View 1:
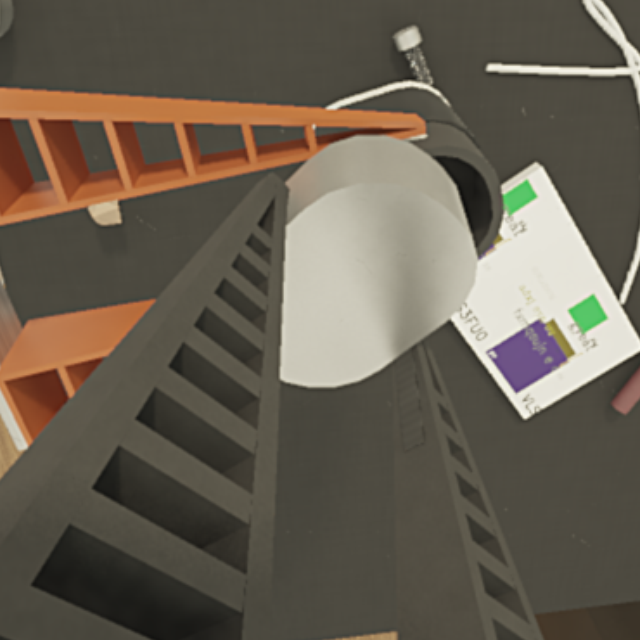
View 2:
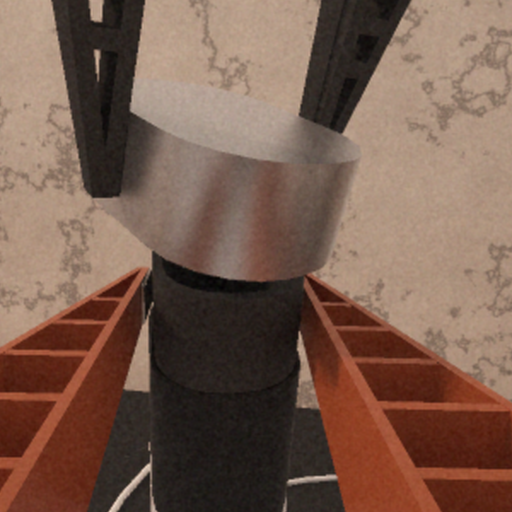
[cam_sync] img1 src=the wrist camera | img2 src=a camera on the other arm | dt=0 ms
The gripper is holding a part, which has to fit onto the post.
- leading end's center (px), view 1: (345, 240)
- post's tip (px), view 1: (406, 221)
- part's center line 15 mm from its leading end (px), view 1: (345, 277)
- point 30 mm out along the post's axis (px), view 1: (422, 274)
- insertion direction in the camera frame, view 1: [-0.03, -0.45, 0.89]
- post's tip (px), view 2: (223, 250)
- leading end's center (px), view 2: (204, 213)
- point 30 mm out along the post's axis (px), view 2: (228, 132)
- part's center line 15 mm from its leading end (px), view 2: (217, 146)
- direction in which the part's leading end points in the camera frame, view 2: [-0.18, 0.89, 0.42]
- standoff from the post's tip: 15.7 mm
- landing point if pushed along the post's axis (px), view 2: (202, 278)
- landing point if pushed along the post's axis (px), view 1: (343, 215)
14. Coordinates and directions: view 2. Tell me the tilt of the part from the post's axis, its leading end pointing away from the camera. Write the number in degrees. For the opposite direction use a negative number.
2.9
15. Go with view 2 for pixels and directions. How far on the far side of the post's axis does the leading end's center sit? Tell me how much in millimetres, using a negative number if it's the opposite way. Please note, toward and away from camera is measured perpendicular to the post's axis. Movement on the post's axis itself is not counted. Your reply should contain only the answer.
-16.3
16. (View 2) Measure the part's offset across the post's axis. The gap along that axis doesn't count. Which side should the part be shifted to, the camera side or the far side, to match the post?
The far side, 16.3 mm.
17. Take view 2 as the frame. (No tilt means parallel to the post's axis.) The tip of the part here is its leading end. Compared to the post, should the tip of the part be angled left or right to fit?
Right.
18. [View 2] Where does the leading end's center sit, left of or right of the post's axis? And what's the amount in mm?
4.7 mm left
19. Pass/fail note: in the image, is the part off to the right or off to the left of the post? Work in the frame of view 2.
Off to the left
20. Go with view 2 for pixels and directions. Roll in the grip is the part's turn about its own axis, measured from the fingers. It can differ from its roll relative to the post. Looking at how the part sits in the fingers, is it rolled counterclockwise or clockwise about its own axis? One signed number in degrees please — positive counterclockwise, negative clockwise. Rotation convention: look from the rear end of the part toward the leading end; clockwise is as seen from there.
6.3
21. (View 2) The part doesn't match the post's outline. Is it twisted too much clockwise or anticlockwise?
anticlockwise
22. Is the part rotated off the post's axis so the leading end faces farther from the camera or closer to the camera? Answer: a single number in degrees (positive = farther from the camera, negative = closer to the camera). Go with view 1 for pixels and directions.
-8.3
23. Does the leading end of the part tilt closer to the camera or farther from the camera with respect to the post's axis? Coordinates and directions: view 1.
closer
